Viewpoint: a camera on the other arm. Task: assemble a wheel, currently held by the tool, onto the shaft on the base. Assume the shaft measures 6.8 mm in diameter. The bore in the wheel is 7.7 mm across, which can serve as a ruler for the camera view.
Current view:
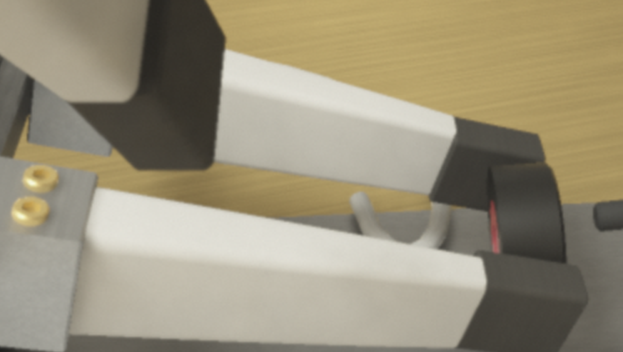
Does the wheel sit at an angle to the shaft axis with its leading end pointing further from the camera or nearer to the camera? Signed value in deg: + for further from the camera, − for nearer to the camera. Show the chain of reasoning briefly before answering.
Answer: If it were straight, the wheel would be seen about 80° from end-on
It's seen about 82° from end-on
Its tail end leans 82 - 80 = 2° further from the camera, so its leading end points nearer to the camera
Answer: -2
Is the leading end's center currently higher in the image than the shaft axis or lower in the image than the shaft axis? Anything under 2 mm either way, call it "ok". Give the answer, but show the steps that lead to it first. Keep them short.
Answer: Leading end at (554, 237), shaft at (595, 217)
Gap along the axis ≈ 9.7 mm
Pushed straight on, it lands at (596, 233)
Its miss has a component of 16.0 px toward the bottom of the picture
Scale that way ≈ 4.44 px/mm
Offset = 16.0 / 4.44 = 3.6 mm
Answer: lower
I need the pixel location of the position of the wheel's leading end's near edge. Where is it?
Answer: (565, 236)
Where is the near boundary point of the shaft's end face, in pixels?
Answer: (598, 216)
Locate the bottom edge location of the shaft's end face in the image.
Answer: (596, 228)
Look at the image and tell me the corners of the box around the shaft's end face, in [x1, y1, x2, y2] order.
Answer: [592, 205, 598, 228]
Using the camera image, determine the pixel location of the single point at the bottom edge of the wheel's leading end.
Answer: (561, 312)
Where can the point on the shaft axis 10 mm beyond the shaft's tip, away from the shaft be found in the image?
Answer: (552, 221)
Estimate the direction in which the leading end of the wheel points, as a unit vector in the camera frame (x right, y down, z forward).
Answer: [0.99, -0.08, 0.07]
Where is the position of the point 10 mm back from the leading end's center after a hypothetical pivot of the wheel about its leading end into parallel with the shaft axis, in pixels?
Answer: (510, 241)
